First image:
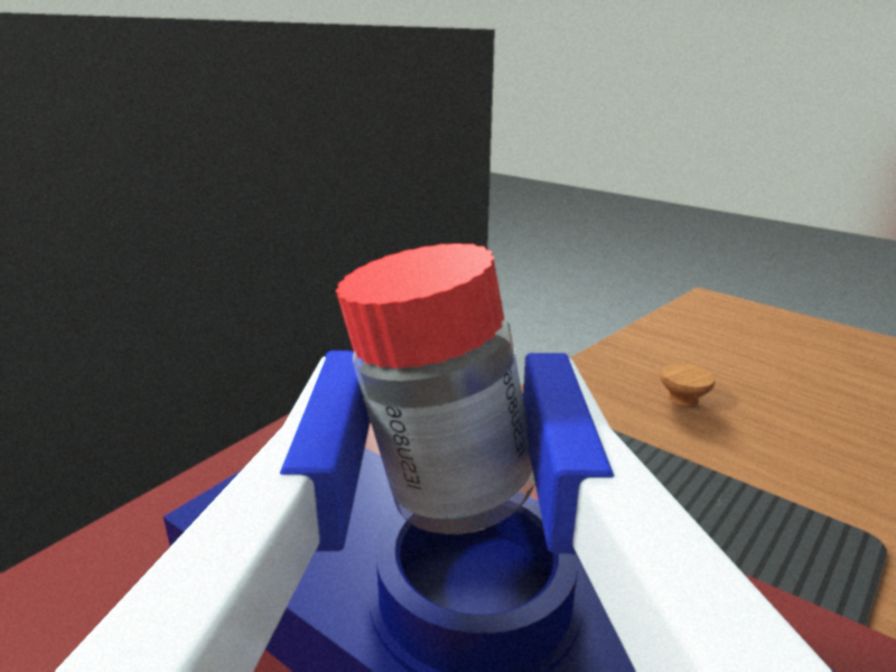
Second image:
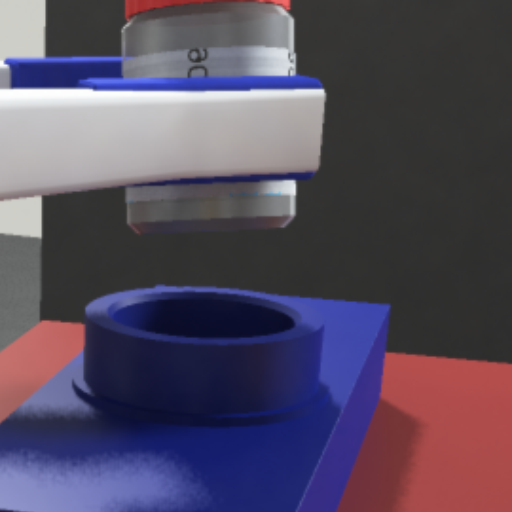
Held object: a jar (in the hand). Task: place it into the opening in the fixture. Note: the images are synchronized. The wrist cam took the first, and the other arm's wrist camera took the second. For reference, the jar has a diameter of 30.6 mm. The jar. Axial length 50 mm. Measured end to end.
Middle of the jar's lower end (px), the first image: (465, 488)
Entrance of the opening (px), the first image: (476, 547)
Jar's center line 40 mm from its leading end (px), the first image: (426, 319)
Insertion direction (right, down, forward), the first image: [0.00, 0.91, 0.41]
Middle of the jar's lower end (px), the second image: (210, 230)
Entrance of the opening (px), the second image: (203, 313)
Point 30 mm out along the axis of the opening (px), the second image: (213, 147)
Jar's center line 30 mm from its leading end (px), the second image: (207, 60)
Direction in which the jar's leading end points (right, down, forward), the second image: [0.04, 0.98, 0.20]
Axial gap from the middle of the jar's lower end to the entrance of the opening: 14.8 mm
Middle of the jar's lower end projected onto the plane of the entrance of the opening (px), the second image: (205, 309)
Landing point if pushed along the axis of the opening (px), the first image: (464, 542)

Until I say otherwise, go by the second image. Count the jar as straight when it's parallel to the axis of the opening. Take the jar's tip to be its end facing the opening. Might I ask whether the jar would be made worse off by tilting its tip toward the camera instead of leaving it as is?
Yes

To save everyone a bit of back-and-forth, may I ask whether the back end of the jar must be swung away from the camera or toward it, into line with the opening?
Toward

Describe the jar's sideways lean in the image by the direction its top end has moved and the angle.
Left, 5°

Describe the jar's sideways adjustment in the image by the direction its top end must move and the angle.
Right, 5°

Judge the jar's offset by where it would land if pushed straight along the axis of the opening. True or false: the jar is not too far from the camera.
False

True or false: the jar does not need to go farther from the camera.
True
